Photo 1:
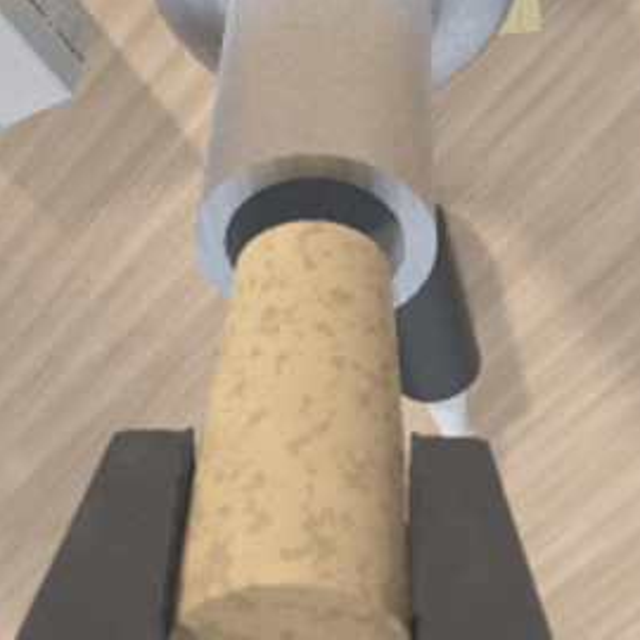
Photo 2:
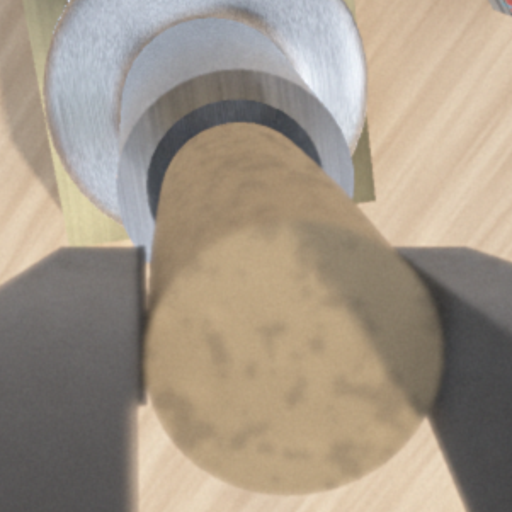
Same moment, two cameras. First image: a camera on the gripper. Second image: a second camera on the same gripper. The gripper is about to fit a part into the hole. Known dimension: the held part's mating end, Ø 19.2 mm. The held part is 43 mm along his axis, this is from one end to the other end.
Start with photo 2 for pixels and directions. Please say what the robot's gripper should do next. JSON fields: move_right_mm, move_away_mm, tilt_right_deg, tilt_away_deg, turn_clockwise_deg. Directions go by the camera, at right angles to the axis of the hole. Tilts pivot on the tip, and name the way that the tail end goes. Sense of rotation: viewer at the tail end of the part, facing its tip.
{"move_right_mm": 0.0, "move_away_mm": 0.0, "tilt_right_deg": 0, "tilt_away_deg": 1, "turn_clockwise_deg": 0}
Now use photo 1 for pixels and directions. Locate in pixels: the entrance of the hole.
[315, 245]
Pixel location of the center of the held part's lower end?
[313, 276]
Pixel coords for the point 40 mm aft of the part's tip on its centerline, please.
[292, 618]
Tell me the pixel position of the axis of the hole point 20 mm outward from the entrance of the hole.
[306, 388]
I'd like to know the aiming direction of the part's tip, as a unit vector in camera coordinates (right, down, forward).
[-0.02, -0.63, 0.78]
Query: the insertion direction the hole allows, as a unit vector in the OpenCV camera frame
[-0.02, -0.61, 0.79]
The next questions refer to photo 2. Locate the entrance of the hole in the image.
[235, 186]
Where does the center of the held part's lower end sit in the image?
[238, 198]
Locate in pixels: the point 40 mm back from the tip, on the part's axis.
[287, 344]
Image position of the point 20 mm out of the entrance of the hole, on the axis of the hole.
[253, 244]
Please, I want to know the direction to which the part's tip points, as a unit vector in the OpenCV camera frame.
[0.00, -0.26, 0.97]
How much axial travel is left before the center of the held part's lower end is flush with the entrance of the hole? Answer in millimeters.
4.7 mm
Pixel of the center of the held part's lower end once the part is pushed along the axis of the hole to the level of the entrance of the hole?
[234, 186]
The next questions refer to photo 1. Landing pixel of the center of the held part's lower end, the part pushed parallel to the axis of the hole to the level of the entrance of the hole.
[315, 245]
